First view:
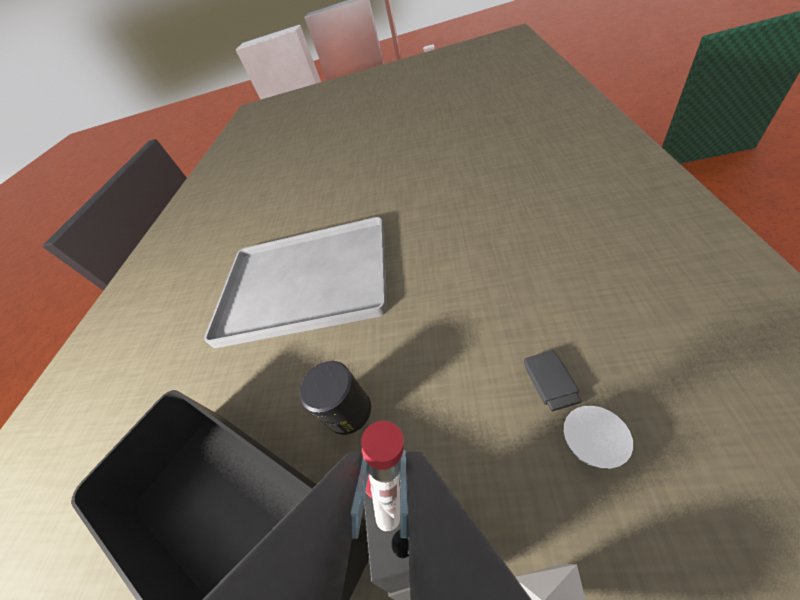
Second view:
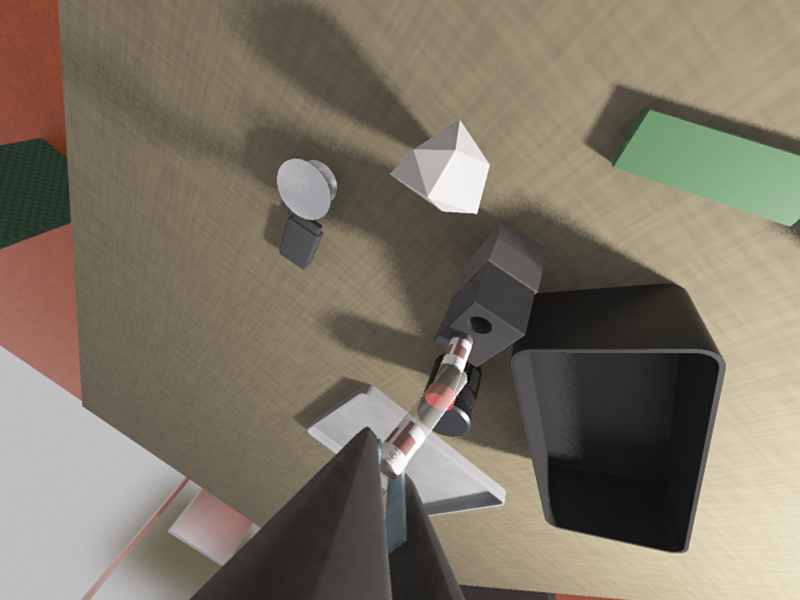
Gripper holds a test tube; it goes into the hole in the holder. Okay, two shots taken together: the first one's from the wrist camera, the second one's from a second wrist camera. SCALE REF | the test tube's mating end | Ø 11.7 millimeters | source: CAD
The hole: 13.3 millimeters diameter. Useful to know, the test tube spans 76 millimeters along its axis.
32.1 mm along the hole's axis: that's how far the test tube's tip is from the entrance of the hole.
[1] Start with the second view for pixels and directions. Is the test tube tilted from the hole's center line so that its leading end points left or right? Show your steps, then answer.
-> Leading end at (456, 373)
50 mm back along its center line: (393, 454)
If it were straight, that would be at (418, 477)
The difference has a component of 30.5 px left
At about 2.66 px/mm, that's 30.5 / 2.66 = 11.5 mm
Its tail end leans asin(11.5 / 50) = 13° that way, so its leading end points right
Final answer: Right
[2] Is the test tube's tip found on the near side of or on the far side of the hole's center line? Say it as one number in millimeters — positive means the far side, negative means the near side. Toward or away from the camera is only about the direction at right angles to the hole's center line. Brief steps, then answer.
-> The second view: leading end at (456, 373), hole at (479, 325)
The first view: leading end at (388, 517), hole at (403, 543)
Let g be the gap along the axis, d the offset away from the second view's camera, and s the offset to the right in the second view
s ≈ -2.5 mm
In the second view it looks 25.4 mm out along the axis: 0.75 g + 0.66 d + 0.01 s = 25.4
In the first view it looks 11.8 mm out along the axis: 0.33 g + 0.9 d + 0.28 s = 11.8
Solving: g = 32.0 mm, d = 2.2 mm
Final answer: 2.2
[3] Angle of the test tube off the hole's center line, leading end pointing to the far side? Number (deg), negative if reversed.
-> 7
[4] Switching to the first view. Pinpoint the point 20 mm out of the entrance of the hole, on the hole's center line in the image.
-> (393, 532)
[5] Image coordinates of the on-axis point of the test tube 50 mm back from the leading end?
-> (384, 473)
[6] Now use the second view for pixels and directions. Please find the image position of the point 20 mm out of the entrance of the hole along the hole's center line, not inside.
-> (469, 353)
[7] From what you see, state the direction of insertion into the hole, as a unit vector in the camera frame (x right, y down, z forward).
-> [0.40, -0.66, 0.64]
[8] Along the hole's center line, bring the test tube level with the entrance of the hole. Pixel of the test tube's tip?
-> (474, 326)
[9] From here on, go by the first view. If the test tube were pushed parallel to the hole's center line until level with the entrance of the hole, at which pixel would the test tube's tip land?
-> (405, 535)
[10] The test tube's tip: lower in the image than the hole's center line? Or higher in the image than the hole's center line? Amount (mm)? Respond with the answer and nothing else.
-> Higher, 3.1 mm
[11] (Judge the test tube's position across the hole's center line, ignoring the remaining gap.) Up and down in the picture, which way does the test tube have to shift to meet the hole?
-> Down
